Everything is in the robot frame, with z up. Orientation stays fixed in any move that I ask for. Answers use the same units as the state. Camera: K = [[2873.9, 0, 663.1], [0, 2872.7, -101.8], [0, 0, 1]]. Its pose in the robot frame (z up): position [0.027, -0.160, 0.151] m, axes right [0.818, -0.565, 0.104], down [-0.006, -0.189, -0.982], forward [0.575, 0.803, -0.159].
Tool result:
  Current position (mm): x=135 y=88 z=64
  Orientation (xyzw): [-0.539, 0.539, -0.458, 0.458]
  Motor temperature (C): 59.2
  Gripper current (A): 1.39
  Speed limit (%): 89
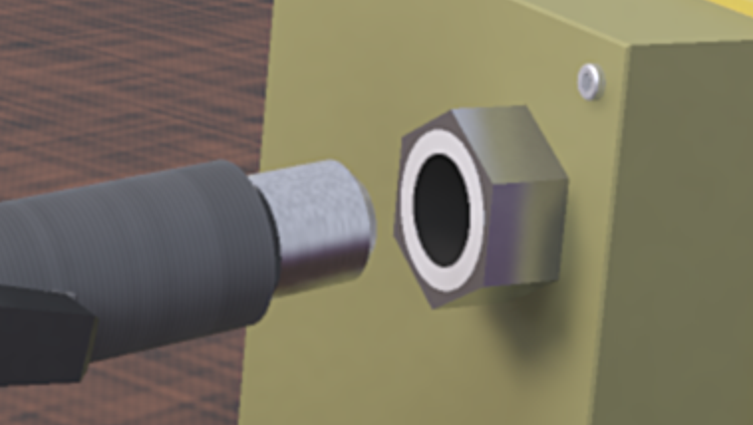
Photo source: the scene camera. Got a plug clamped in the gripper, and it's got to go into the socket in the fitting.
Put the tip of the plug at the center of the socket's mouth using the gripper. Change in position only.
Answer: x=23 y=21 z=-7
